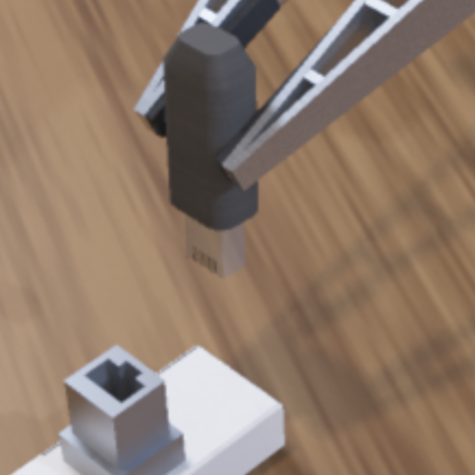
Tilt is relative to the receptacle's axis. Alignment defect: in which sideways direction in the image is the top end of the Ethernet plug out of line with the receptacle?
Right
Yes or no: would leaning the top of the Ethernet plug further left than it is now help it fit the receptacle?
yes
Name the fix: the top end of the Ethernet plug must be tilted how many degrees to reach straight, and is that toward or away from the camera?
4 degrees toward the camera
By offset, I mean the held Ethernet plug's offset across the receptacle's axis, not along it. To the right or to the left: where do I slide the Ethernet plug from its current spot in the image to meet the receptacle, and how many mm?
To the left, 23.7 mm
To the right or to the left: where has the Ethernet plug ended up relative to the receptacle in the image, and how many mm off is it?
To the right, 23.7 mm
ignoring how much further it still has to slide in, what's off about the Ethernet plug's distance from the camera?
it's too far
